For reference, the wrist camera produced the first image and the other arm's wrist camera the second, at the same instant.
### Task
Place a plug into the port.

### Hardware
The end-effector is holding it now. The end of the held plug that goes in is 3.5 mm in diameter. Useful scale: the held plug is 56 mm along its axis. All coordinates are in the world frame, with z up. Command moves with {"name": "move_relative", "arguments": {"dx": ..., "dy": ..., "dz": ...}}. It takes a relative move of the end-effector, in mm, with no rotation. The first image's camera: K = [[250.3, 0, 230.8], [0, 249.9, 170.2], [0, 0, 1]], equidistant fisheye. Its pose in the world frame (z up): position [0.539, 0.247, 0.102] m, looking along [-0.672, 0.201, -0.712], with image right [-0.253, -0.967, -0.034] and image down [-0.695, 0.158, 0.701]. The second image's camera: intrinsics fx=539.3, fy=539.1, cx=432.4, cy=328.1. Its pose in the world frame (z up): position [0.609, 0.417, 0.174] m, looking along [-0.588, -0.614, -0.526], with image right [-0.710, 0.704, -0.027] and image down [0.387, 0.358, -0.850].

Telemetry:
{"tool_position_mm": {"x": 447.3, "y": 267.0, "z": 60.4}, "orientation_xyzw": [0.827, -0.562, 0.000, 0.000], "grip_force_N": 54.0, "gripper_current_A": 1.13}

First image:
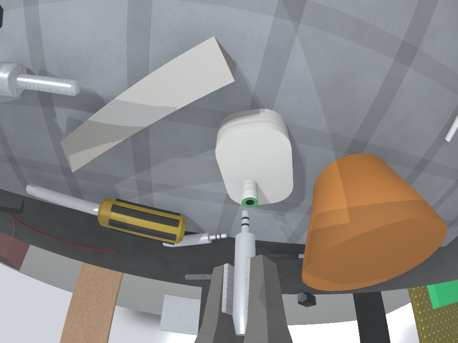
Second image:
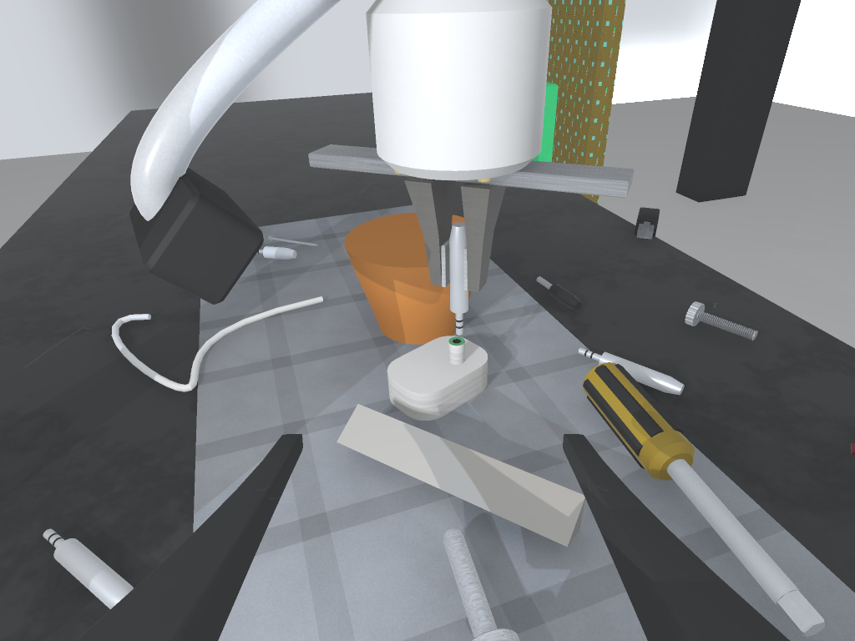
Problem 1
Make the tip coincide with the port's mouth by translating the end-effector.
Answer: {"name": "move_relative", "arguments": {"dx": -0.4, "dy": -2.2, "dz": -5.3}}
